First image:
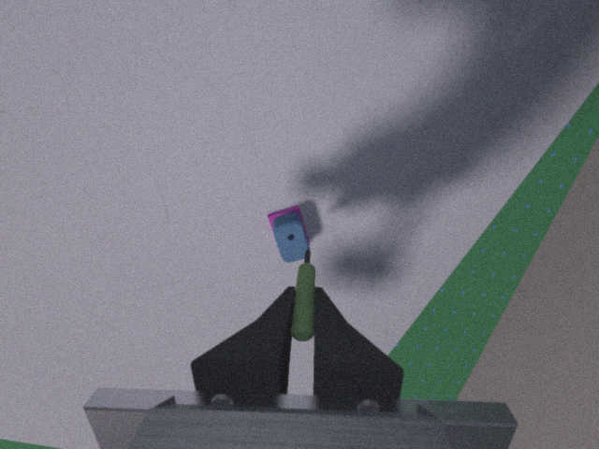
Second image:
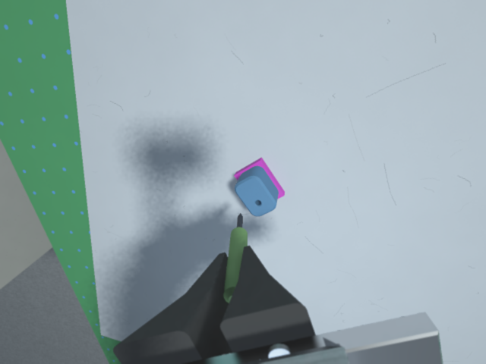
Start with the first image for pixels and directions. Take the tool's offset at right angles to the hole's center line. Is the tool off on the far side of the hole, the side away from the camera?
Yes
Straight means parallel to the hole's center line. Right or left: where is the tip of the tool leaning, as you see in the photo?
right
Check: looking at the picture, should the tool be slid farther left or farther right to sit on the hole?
Farther left
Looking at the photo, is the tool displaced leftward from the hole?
No
